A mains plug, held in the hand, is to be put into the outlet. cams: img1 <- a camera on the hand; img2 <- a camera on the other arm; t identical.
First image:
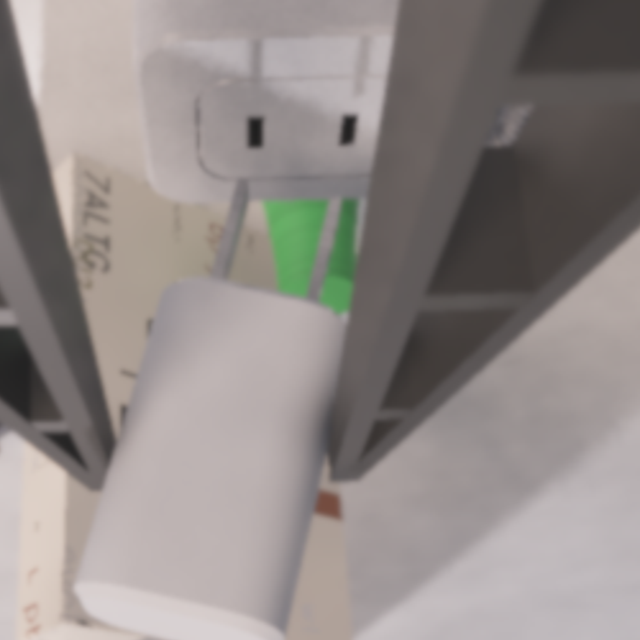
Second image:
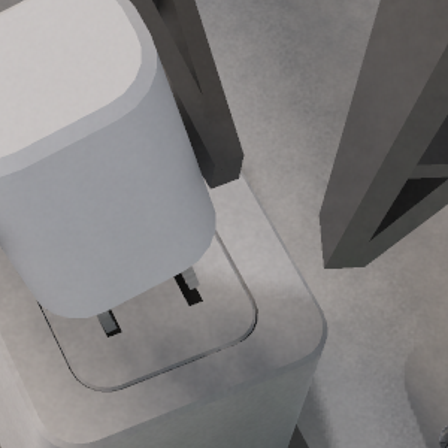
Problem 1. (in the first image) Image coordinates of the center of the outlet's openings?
(302, 131)
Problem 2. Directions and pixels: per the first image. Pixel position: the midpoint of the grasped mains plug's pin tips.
(289, 199)
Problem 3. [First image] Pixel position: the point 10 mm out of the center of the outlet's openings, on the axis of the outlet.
(306, 194)
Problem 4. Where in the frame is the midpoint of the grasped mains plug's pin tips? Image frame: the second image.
(144, 291)
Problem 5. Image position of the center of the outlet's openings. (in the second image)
(145, 298)
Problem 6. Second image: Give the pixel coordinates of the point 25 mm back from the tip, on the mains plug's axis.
(105, 215)
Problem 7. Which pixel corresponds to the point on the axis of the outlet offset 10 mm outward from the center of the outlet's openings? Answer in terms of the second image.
(150, 264)
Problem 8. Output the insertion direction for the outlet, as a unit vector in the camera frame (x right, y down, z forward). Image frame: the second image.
[-0.05, 0.50, 0.87]
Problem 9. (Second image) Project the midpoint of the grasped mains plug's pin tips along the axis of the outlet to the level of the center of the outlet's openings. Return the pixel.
(140, 321)
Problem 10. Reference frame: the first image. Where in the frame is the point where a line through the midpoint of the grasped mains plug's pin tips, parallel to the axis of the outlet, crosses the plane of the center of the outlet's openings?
(285, 144)
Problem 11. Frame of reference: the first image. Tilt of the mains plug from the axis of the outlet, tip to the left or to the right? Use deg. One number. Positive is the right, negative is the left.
16
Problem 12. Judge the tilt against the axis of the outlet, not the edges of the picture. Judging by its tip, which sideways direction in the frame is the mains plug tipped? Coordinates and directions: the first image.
Right
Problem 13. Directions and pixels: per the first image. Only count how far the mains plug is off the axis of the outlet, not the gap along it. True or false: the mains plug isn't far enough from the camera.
False
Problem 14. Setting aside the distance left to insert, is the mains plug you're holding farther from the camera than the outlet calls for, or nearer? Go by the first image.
Farther
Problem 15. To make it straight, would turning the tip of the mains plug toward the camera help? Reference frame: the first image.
Yes
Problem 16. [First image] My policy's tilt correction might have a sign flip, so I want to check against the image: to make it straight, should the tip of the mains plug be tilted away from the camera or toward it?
The tip should be tilted toward the camera.
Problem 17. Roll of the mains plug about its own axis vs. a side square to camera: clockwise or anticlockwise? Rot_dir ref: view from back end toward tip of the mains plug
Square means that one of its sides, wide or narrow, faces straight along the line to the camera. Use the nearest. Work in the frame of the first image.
Anticlockwise
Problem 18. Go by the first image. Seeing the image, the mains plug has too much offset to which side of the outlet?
The left
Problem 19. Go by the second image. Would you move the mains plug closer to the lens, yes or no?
No
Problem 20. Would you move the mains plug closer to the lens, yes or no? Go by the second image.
No
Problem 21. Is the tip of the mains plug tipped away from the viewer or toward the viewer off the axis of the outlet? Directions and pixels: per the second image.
Away
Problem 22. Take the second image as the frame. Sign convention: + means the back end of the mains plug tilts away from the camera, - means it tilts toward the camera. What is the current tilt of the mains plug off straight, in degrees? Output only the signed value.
-7
